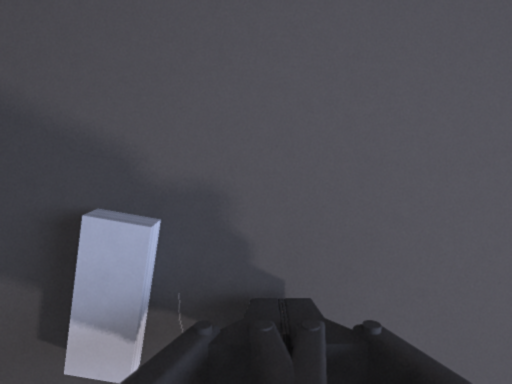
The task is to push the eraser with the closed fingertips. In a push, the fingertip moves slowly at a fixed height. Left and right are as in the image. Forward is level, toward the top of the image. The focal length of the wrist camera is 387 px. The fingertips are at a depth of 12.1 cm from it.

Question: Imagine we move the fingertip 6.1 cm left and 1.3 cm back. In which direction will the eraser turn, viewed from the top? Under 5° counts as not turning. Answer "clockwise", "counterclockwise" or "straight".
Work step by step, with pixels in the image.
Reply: The push goes from [281, 325] to [87, 362].
In the image, it goes mostly left.
The center of mass is at [113, 295].
The push's line passes below the center of mass.
Pushing left, below the center of mass, turns it clockwise.
Answer: clockwise

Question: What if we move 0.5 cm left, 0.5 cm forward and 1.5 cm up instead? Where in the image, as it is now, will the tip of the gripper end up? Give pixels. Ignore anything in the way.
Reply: [266, 333]

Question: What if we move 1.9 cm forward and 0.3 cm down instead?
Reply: [281, 262]

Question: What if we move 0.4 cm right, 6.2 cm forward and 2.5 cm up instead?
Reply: [308, 121]
